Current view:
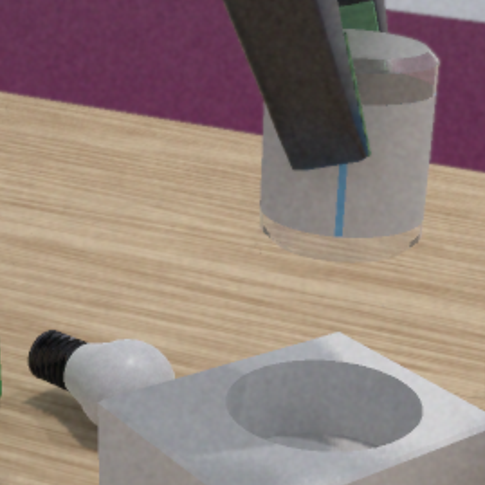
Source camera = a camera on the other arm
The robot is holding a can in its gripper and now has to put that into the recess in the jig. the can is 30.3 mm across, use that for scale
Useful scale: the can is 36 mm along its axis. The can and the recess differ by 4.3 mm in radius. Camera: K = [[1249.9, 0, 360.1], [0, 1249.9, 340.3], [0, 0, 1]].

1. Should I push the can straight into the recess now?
Yes. It's lined up and straight, so slide it straight in.
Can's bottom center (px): [340, 237]
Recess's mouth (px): [324, 402]
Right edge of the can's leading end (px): [410, 242]
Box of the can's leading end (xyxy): [269, 214, 409, 262]
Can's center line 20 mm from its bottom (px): [347, 132]
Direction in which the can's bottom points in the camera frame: [-0.07, 0.91, 0.41]
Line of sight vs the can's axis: 70°
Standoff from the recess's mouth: 34.0 mm
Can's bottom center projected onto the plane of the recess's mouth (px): [329, 399]
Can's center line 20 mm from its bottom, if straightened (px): [347, 132]
